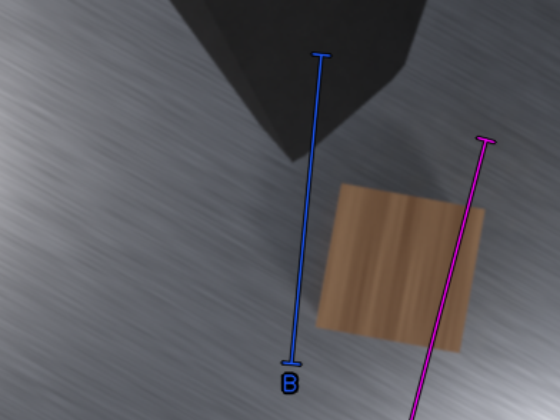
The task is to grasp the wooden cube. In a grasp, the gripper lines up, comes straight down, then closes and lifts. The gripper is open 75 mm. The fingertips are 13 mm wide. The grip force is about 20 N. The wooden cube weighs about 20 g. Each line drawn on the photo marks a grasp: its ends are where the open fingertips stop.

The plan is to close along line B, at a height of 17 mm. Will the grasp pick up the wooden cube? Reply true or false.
false
